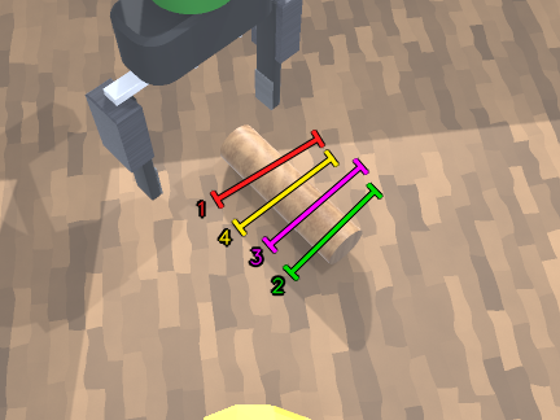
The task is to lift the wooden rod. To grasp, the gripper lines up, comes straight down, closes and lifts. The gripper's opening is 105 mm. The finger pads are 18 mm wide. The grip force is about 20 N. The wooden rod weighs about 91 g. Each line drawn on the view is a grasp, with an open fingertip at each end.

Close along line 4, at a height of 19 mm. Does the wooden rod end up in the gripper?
Yes.
